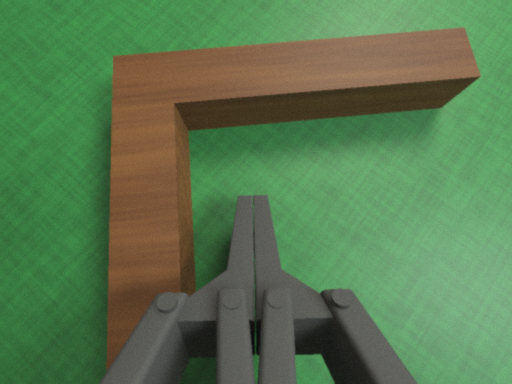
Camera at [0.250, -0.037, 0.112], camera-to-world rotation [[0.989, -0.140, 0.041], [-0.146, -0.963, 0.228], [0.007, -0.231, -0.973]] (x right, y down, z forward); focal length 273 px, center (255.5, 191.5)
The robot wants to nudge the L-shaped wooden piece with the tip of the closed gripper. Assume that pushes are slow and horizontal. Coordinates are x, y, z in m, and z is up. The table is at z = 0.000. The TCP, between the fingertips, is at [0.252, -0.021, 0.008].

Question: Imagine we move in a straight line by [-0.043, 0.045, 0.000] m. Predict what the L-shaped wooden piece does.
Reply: It slides, and turns clockwise by about 30° (seen from above).

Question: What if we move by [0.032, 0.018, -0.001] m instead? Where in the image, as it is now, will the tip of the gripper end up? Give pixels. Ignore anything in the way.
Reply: [324, 161]
